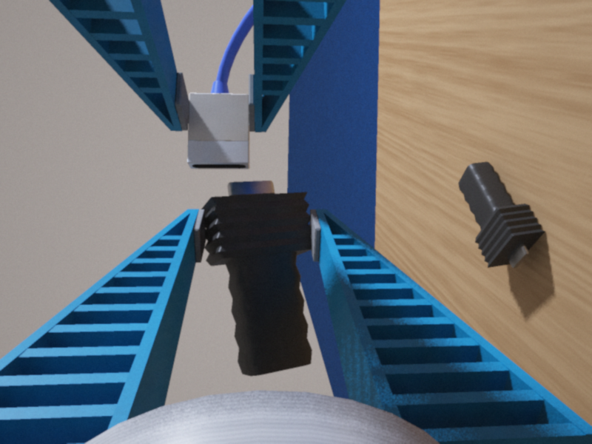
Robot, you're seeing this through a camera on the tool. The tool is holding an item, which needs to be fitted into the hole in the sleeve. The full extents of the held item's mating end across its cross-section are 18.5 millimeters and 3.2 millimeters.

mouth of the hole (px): [219, 166]
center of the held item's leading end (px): [250, 182]
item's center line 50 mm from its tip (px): [268, 312]
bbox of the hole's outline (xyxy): [192, 164, 245, 168]
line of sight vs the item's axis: 75°
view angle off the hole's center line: 73°
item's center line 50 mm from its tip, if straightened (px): [250, 314]
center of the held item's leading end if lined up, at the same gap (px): [219, 181]
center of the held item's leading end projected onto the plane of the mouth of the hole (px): [250, 166]
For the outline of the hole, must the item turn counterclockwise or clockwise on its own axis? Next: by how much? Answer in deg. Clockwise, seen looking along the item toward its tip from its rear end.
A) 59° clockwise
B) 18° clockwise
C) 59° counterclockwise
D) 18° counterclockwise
D
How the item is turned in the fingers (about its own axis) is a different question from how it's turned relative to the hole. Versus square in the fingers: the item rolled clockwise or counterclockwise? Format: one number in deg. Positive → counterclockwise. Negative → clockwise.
-18
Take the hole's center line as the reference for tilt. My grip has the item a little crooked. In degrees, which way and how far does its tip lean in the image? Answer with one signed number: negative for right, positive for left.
8°
